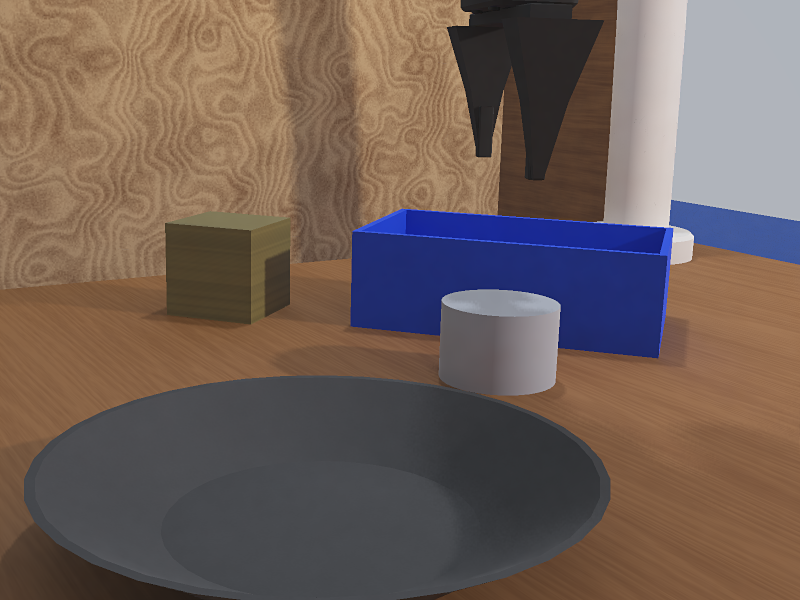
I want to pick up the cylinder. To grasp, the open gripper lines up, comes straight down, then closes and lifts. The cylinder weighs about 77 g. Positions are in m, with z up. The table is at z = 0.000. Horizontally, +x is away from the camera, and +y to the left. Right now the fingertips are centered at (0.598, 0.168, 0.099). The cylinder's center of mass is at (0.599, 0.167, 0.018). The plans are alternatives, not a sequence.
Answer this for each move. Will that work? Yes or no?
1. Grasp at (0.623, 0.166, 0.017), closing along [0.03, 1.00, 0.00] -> No
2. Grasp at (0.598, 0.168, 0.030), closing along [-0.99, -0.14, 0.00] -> Yes
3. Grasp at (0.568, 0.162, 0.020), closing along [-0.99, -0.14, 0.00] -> No
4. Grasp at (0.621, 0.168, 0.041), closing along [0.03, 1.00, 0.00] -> No
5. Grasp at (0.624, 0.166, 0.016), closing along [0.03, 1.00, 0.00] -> No
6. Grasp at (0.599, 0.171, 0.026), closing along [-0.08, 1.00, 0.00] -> Yes
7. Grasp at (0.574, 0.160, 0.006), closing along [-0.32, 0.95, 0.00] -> No
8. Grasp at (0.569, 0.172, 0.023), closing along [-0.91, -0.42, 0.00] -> No
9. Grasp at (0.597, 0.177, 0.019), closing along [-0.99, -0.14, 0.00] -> Yes
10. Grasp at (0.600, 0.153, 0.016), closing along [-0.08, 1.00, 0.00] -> Yes
